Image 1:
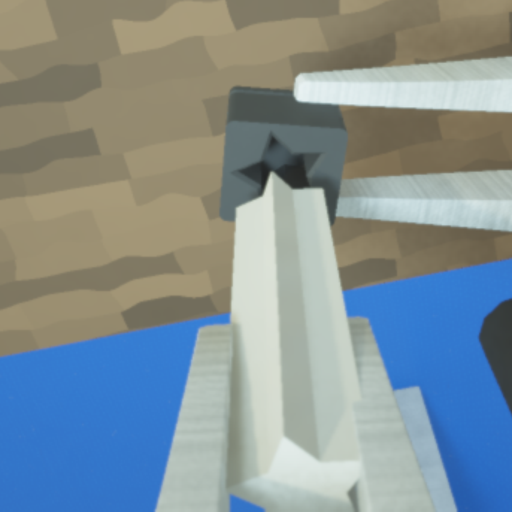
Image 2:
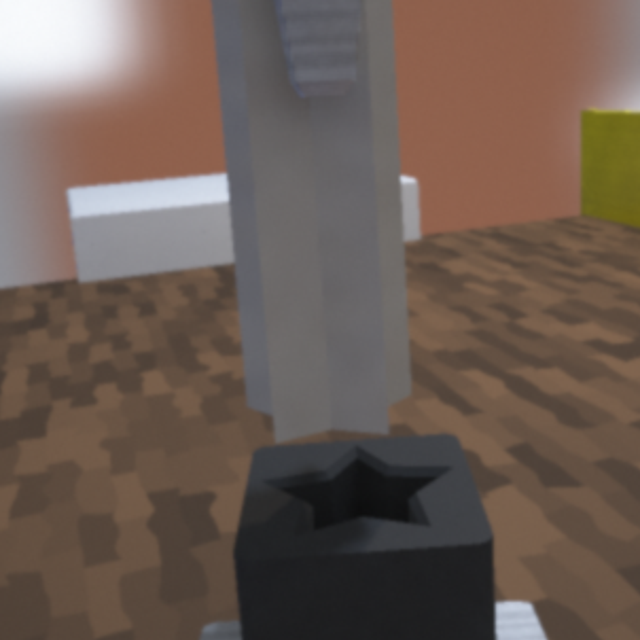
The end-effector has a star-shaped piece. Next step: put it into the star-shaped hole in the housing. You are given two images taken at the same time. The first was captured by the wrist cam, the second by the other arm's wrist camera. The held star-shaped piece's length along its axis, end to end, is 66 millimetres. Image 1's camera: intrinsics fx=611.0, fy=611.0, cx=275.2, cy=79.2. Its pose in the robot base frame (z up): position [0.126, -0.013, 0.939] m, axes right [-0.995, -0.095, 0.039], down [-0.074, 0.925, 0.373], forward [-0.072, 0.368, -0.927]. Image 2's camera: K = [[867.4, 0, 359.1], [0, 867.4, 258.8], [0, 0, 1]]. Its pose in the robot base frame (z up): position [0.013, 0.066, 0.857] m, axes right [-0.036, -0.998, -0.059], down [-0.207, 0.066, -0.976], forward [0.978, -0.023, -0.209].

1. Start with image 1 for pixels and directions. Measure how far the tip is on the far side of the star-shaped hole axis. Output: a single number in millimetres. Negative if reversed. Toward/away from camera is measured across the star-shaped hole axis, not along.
+2.8
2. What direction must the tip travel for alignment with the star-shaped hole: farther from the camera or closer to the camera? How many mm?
closer, 2.8 mm
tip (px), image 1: (282, 210)
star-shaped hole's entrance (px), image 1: (282, 176)
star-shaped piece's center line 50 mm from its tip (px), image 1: (295, 388)
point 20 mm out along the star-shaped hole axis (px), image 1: (285, 223)
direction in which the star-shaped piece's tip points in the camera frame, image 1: [-0.03, -0.37, 0.93]
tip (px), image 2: (330, 410)
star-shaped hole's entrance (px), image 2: (359, 488)
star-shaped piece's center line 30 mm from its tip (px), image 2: (313, 163)
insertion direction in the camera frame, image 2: [0.06, 0.98, 0.20]
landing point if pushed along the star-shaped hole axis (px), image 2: (336, 489)
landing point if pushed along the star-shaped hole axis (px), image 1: (281, 186)
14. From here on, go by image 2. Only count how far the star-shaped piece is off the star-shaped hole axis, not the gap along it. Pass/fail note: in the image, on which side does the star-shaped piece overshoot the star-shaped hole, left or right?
Left
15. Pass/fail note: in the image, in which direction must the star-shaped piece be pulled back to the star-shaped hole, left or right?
Right
